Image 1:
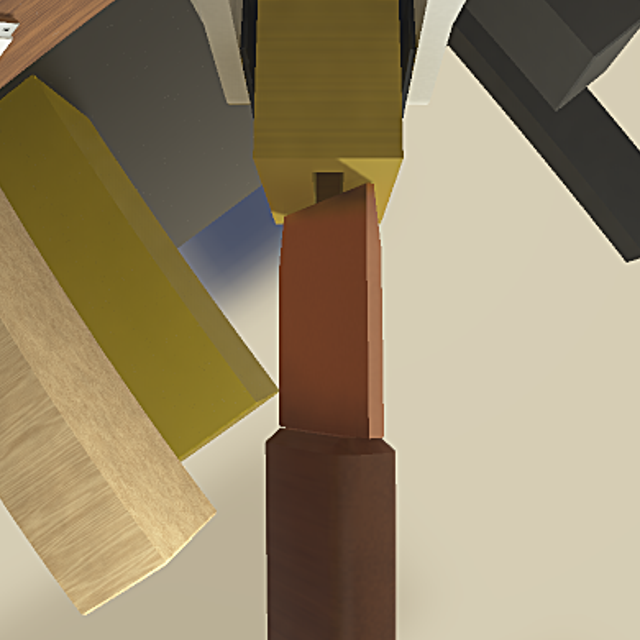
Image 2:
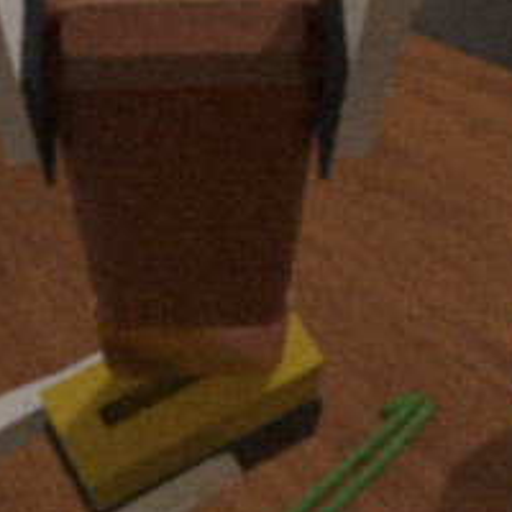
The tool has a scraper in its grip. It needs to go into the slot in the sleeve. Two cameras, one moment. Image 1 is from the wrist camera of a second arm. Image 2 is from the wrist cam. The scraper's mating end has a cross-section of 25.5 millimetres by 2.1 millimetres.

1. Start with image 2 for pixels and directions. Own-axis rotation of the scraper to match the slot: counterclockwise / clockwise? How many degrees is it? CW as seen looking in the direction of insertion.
Counterclockwise, 28°

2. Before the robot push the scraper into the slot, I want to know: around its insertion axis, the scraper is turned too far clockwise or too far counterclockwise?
Too far clockwise

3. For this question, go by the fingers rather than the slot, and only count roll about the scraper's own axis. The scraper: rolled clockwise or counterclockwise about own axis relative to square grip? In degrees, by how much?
0°

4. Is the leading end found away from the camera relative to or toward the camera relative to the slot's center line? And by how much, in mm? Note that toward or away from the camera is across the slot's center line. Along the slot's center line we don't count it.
Away, 0.4 mm

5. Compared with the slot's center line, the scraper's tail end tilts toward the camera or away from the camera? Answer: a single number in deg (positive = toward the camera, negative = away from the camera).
0
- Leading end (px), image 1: (324, 201)
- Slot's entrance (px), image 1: (328, 197)
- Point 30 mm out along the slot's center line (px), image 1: (328, 422)
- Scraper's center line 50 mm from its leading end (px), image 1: (327, 568)
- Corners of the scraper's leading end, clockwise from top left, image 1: (284, 216), (366, 182), (373, 183), (290, 217)
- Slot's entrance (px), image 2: (181, 377)
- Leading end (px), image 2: (194, 373)
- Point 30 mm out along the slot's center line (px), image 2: (177, 308)
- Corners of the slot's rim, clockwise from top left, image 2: (95, 408), (253, 325), (265, 345), (107, 430)
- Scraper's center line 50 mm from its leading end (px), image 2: (189, 239)
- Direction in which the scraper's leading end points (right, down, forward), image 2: [0.02, 0.41, 0.91]
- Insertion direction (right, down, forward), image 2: [0.02, 0.40, 0.91]
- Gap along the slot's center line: 0.2 mm
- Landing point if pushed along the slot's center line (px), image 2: (194, 373)
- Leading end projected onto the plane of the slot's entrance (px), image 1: (324, 200)

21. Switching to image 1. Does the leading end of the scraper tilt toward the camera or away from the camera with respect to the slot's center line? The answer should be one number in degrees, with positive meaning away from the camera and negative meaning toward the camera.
0

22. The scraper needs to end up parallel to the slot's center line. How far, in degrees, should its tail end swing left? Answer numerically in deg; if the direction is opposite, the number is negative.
0

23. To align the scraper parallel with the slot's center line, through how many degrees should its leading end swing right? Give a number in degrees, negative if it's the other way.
0
